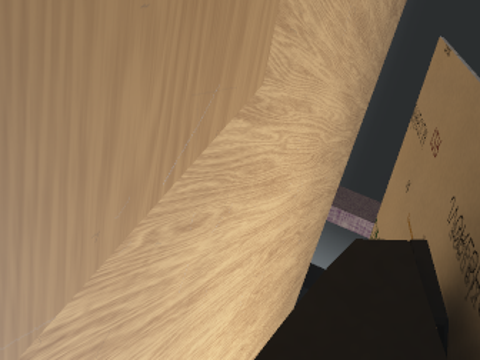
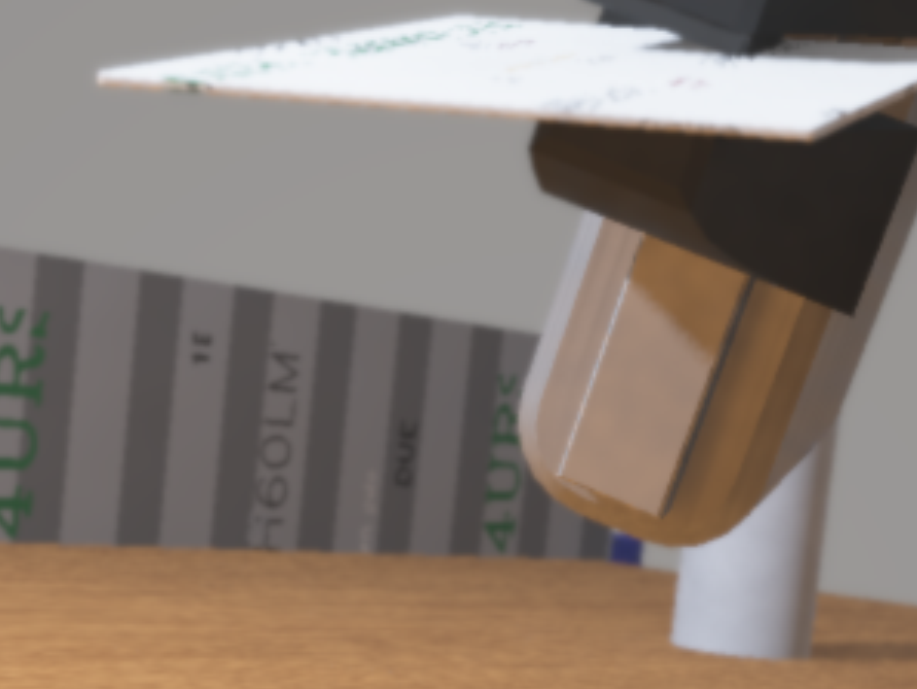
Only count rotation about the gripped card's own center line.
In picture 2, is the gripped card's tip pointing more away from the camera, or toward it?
toward
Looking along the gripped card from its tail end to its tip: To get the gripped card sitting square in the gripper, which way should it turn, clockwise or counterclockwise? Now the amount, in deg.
16° counterclockwise
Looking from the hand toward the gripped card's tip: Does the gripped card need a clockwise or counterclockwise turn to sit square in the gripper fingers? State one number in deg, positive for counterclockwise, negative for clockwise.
+16
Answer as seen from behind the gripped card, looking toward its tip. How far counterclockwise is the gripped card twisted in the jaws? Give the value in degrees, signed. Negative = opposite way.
-16
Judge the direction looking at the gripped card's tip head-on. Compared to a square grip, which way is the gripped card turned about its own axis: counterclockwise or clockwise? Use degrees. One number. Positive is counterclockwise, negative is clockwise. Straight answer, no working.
+16
